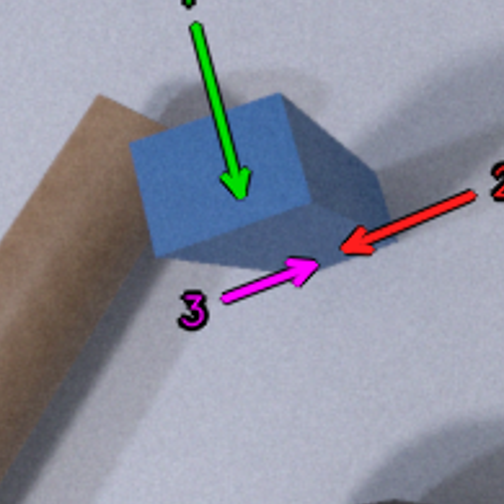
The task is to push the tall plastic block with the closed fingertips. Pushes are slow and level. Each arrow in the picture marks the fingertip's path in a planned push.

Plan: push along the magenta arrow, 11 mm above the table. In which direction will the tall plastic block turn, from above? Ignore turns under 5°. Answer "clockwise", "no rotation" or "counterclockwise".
counterclockwise
